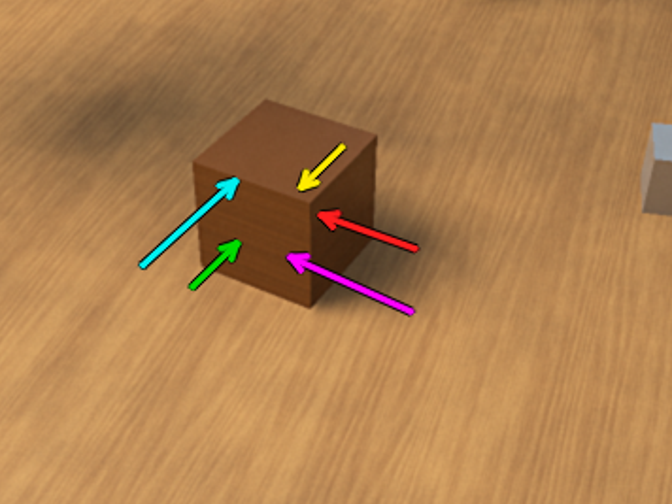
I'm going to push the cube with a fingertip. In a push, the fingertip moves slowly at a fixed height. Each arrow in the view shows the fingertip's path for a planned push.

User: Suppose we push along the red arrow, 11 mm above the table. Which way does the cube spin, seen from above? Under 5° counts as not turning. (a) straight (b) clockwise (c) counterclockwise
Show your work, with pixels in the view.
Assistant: The push goes from [415, 248] to [321, 215].
In the view, it goes mostly left.
The center of mass is at [287, 202]. Projected to the push's height, it's at [287, 228].
The push's line passes above the center of mass.
Pushing left, above the center of mass, turns it counterclockwise.
Answer: c
